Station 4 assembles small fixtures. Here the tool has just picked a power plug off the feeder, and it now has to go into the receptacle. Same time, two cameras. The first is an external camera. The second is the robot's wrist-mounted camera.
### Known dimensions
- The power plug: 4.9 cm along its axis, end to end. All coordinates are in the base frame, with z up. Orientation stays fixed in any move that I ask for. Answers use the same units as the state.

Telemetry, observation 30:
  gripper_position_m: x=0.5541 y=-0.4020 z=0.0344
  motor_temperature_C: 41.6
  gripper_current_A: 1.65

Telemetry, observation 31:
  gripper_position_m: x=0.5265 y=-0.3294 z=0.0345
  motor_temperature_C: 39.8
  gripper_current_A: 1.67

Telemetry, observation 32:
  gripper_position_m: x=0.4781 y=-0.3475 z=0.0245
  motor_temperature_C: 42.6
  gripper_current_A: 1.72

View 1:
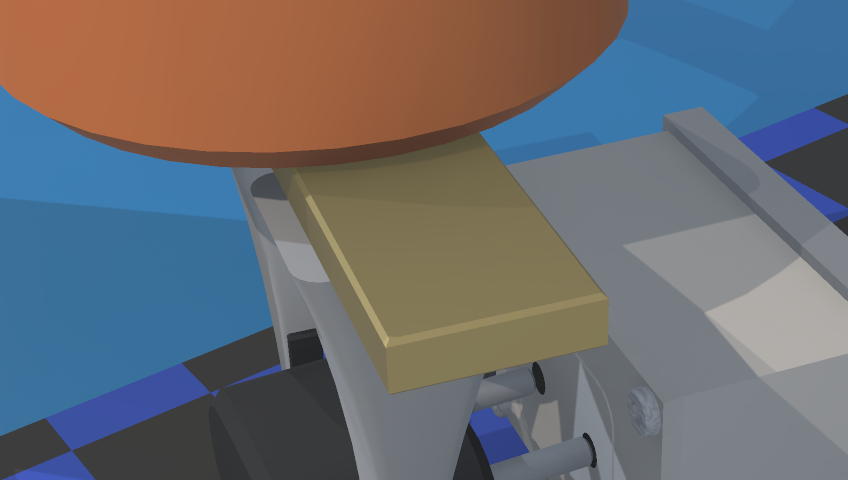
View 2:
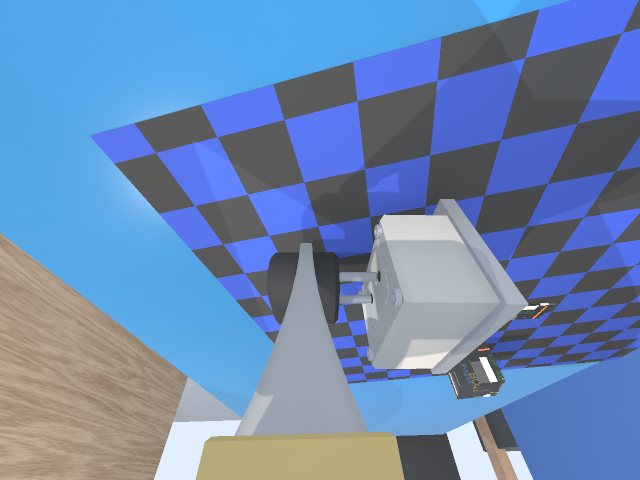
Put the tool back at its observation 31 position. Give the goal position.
x=0.5265 y=-0.3294 z=0.0345
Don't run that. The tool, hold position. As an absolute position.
x=0.4781 y=-0.3475 z=0.0245
